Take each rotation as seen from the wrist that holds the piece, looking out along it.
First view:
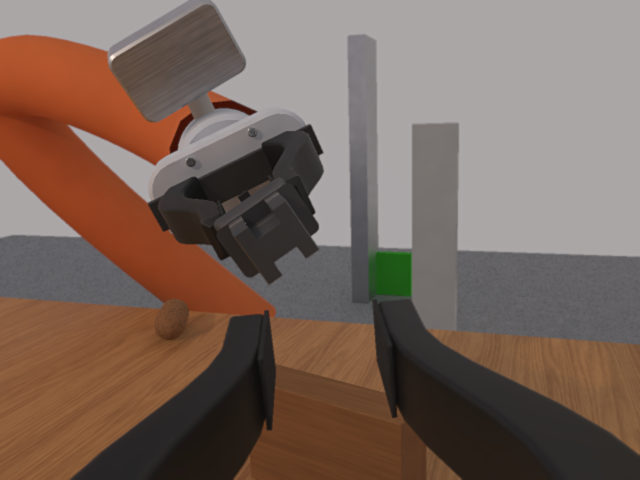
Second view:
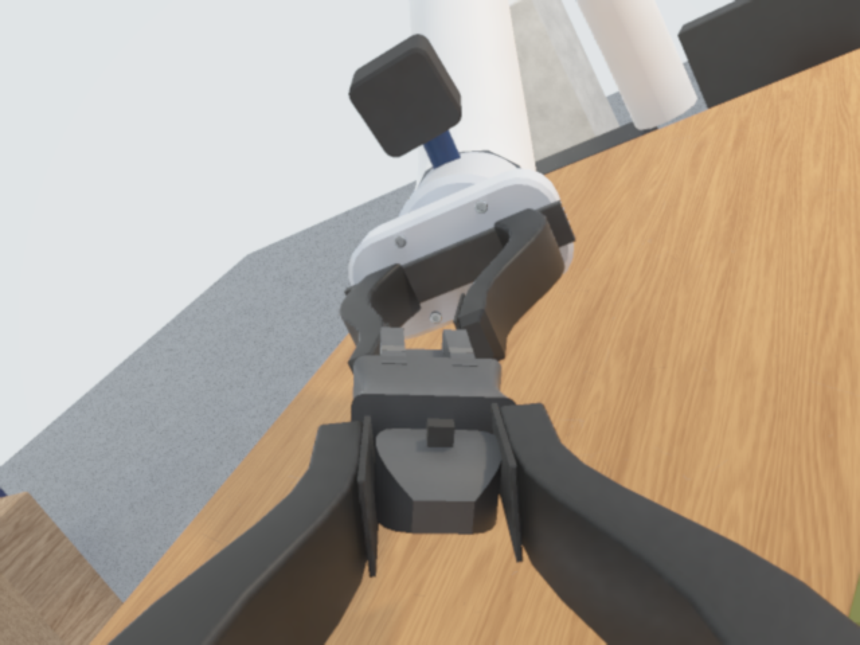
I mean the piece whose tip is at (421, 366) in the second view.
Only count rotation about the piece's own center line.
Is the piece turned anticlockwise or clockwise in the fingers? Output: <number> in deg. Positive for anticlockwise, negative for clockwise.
-8

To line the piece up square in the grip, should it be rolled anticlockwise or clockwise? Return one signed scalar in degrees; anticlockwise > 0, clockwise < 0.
8
